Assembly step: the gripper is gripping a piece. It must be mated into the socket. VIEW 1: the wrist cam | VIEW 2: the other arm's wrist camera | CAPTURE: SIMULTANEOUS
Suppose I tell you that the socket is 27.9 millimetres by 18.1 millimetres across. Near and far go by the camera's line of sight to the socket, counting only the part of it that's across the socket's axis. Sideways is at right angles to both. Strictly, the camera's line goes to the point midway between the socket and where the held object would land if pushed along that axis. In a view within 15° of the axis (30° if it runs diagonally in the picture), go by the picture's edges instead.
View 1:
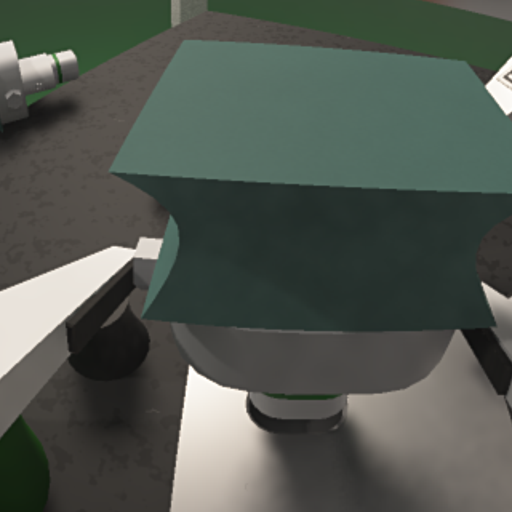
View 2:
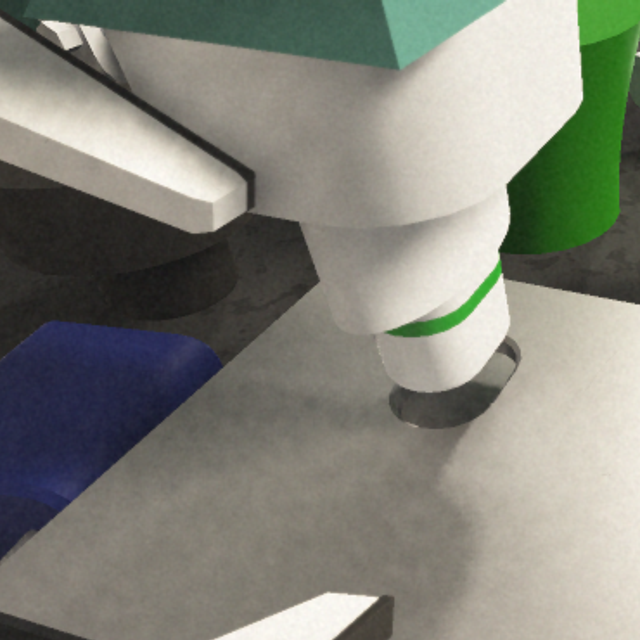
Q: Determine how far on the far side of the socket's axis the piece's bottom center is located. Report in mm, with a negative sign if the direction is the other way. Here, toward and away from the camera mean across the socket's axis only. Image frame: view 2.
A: 0
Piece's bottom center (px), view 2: (450, 345)
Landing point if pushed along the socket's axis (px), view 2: (457, 375)
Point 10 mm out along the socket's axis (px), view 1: (299, 388)
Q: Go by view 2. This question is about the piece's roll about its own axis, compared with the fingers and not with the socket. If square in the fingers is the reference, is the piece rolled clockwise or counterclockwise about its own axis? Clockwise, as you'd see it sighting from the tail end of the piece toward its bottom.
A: Counterclockwise
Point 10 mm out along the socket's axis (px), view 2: (447, 333)
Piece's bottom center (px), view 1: (298, 393)
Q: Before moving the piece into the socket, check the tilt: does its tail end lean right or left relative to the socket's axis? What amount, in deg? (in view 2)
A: 0°
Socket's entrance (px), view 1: (296, 404)
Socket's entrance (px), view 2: (457, 375)
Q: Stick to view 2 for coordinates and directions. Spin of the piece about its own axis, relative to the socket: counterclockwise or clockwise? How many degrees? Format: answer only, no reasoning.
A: 0°
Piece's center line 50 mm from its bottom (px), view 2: (384, 66)
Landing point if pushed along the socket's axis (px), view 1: (296, 404)
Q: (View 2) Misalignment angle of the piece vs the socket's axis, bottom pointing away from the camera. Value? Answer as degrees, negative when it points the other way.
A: 0
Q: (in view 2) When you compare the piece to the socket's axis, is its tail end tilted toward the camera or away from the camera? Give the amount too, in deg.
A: 0°
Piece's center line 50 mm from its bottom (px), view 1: (314, 276)
